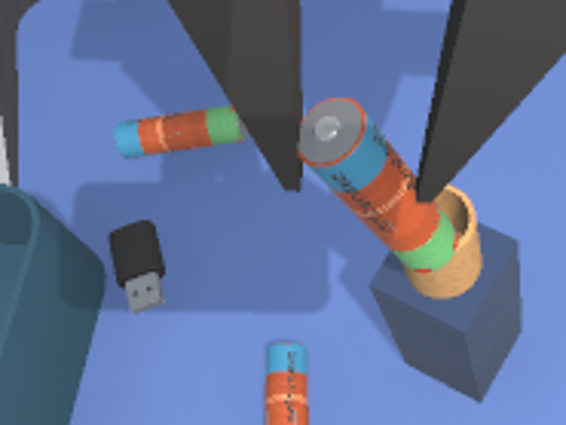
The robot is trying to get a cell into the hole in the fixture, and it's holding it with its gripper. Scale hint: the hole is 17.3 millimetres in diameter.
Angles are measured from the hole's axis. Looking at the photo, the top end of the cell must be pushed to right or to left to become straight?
right

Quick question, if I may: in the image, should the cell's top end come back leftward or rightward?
It should come back 14° rightward.

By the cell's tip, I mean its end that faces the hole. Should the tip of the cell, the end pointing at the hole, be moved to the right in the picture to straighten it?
No

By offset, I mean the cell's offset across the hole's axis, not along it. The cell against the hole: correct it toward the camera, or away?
away

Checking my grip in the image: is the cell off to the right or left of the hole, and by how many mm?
Left, 2.3 mm

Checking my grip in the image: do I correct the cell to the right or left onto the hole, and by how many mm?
Right, 2.3 mm

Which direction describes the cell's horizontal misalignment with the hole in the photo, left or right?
Left

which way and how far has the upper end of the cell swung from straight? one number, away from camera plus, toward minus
+3°

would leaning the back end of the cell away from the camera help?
no

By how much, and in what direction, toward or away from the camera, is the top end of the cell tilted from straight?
3° away from the camera
